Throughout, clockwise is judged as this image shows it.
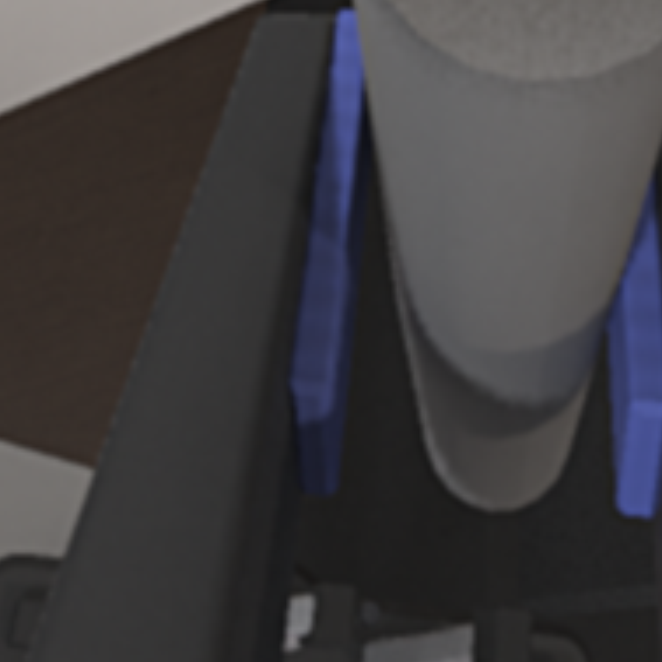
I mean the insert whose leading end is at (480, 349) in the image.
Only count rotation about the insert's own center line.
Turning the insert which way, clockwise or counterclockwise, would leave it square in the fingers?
Clockwise
